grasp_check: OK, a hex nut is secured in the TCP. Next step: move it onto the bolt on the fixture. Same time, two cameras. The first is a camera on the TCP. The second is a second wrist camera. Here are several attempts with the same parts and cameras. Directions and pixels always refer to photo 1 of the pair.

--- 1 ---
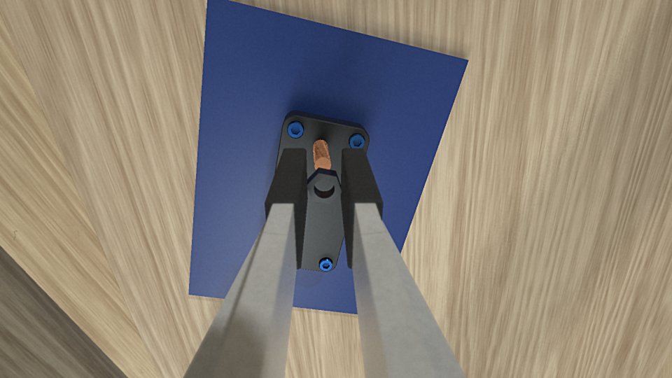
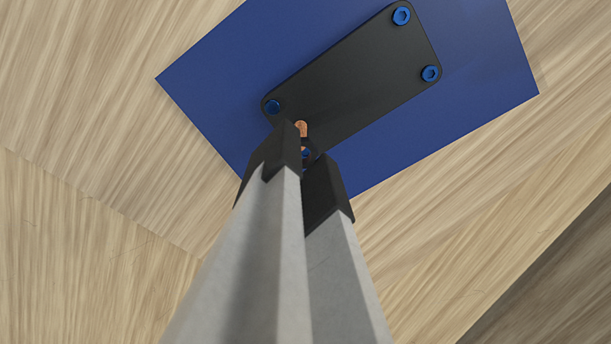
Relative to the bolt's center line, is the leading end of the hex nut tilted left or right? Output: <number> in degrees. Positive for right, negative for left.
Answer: 3
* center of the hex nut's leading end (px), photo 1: (324, 182)
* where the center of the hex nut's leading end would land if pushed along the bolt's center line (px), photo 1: (322, 171)
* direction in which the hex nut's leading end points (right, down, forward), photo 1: [-0.03, -0.42, 0.91]

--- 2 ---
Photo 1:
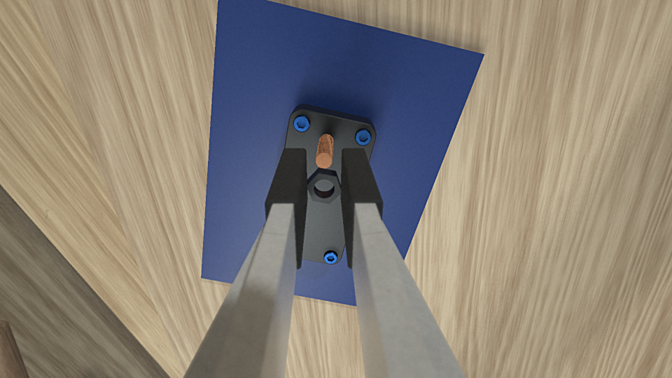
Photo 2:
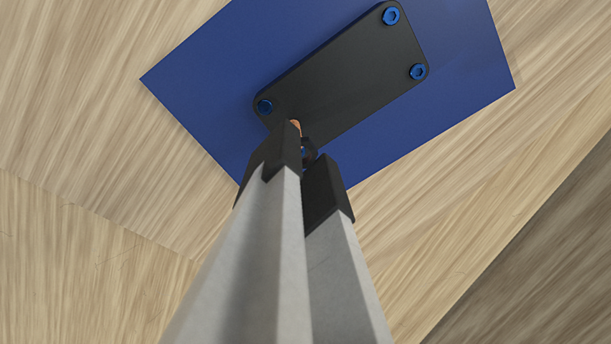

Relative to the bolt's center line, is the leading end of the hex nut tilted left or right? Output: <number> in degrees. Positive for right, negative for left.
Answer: -3
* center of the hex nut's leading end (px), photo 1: (324, 182)
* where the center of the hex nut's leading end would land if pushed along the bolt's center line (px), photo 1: (325, 169)
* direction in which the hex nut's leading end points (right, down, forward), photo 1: [-0.03, -0.42, 0.91]

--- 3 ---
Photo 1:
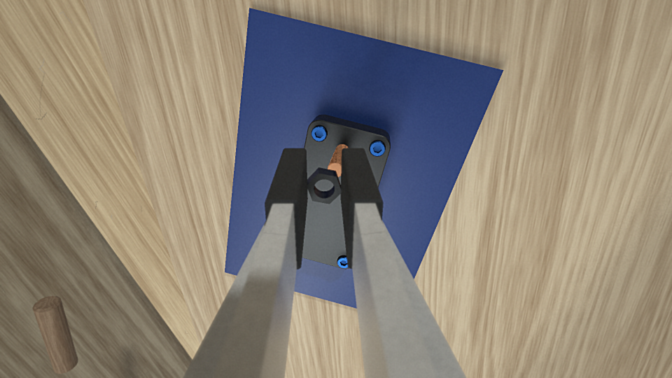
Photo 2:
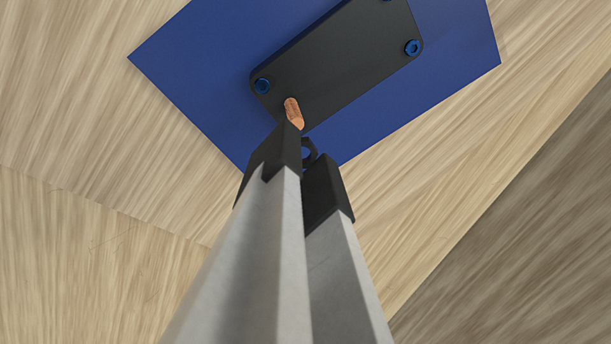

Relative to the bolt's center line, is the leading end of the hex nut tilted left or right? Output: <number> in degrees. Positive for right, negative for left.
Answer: -9
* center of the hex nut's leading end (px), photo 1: (324, 182)
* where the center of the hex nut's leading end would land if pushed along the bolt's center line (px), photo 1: (331, 164)
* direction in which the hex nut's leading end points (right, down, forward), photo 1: [-0.03, -0.42, 0.91]

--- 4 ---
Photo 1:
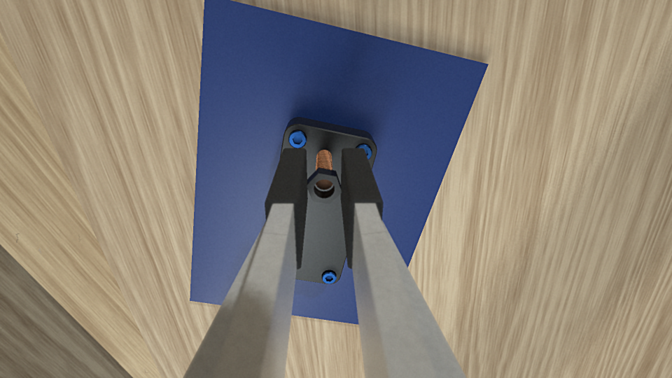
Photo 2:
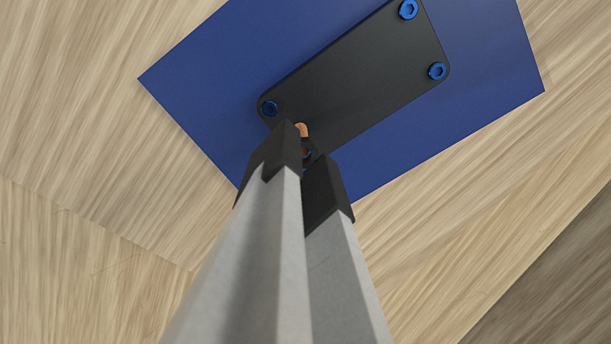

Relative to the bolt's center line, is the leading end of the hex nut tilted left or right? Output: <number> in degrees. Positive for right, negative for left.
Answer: 0
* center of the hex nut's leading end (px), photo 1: (324, 182)
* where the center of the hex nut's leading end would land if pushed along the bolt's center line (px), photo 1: (324, 182)
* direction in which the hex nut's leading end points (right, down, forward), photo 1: [-0.03, -0.42, 0.91]

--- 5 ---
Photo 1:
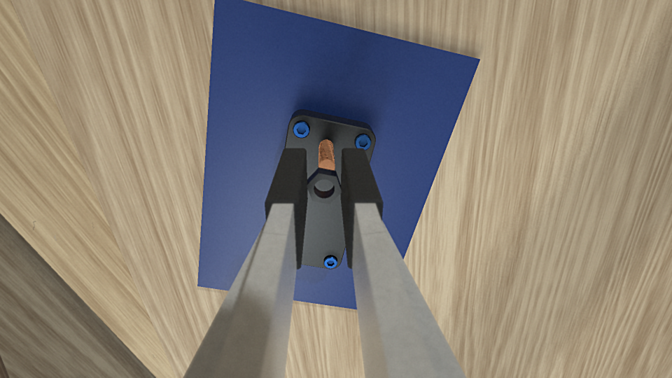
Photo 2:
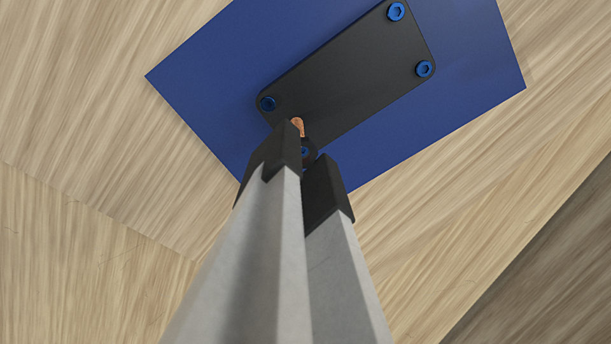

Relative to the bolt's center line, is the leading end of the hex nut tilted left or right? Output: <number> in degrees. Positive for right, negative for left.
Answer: 0
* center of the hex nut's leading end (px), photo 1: (324, 182)
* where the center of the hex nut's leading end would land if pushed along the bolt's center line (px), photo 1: (324, 170)
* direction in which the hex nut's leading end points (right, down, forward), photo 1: [-0.03, -0.42, 0.91]
